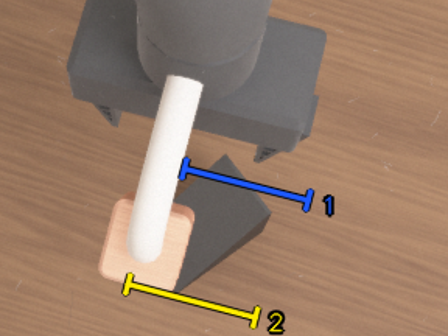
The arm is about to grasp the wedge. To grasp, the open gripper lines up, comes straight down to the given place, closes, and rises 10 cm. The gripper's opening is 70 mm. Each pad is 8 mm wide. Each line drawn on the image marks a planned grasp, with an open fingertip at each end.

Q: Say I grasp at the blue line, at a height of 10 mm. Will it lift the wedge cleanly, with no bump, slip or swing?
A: No.
